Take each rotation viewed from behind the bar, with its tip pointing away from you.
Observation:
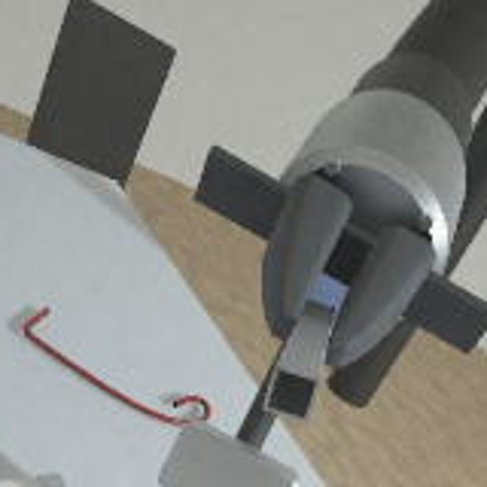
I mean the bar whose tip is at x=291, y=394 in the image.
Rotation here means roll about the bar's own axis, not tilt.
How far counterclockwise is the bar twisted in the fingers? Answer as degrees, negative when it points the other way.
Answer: -11
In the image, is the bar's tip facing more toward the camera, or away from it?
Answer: toward
